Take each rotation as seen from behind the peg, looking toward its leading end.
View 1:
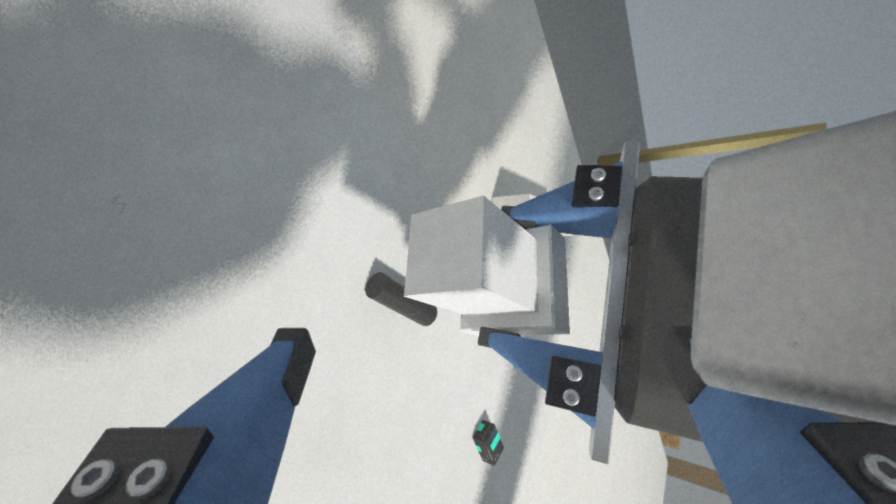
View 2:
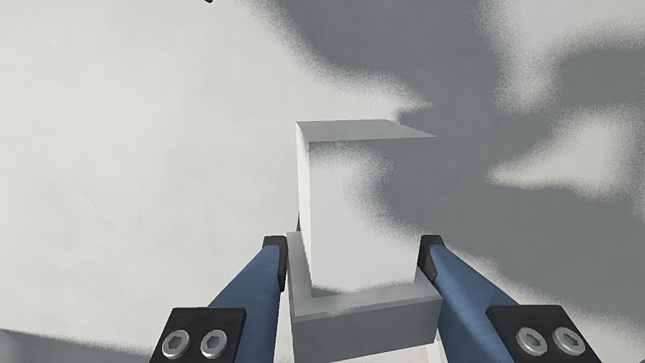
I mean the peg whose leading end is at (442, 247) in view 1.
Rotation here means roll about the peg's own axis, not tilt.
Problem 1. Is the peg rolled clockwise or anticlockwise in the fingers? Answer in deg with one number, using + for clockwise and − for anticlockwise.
10
